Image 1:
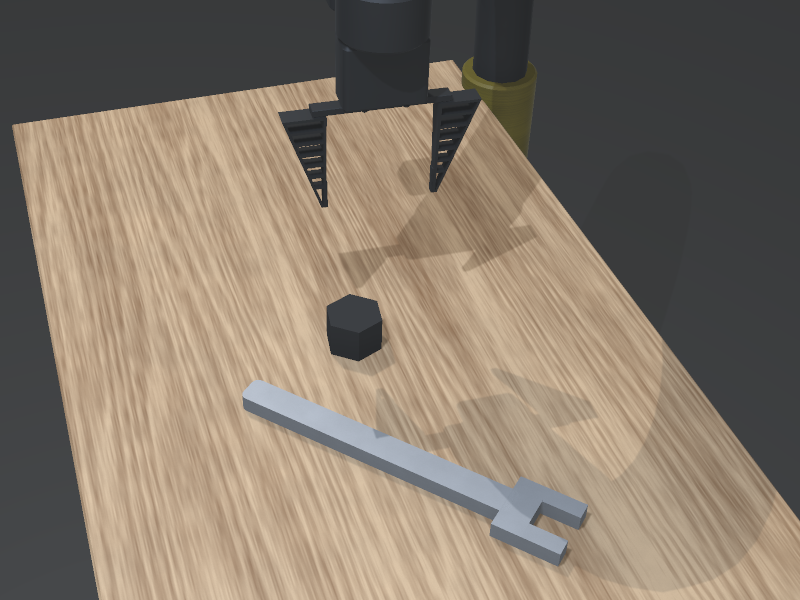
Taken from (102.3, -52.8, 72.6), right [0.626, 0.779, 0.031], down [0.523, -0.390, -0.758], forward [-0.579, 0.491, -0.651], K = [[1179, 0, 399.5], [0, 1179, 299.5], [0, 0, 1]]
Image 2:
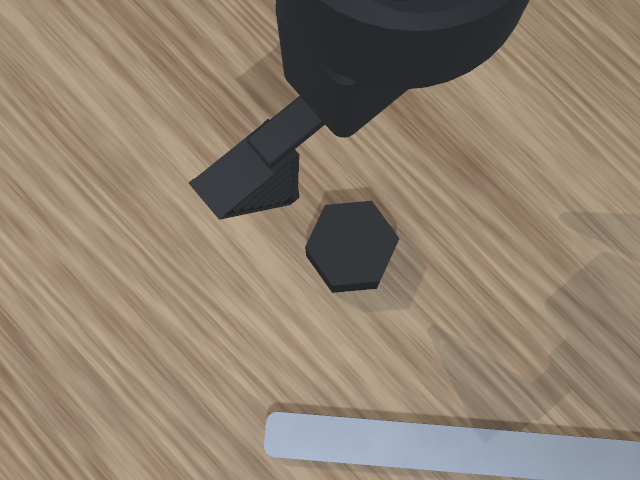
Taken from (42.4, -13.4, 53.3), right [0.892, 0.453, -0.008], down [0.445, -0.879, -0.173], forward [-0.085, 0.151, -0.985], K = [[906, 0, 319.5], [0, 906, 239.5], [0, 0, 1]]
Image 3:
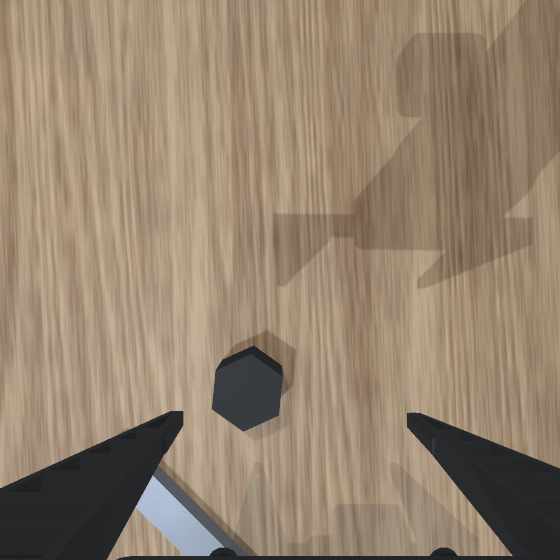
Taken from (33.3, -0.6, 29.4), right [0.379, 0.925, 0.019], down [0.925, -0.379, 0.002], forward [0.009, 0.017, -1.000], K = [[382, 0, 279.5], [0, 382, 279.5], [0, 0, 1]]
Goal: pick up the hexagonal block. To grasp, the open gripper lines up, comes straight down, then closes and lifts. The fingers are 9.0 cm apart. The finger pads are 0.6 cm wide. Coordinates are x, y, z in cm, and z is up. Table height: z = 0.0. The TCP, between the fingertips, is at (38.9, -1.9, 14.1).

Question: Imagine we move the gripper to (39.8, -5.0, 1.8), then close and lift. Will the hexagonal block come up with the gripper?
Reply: Yes
